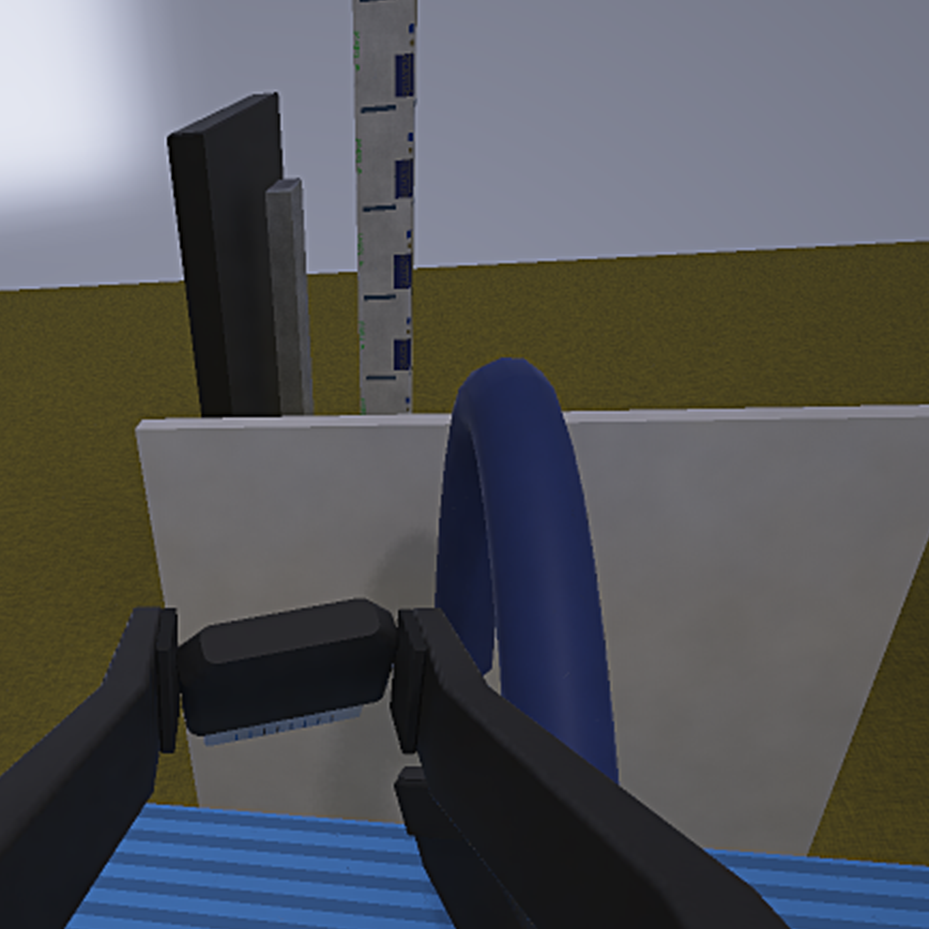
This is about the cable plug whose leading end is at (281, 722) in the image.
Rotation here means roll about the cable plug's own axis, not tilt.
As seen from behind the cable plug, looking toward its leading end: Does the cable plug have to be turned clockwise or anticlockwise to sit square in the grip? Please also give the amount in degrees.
Clockwise, 12°
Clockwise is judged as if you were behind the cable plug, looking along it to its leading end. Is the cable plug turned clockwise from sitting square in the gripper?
No
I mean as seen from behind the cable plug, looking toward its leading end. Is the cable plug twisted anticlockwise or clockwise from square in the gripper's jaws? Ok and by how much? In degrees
Anticlockwise, 12°
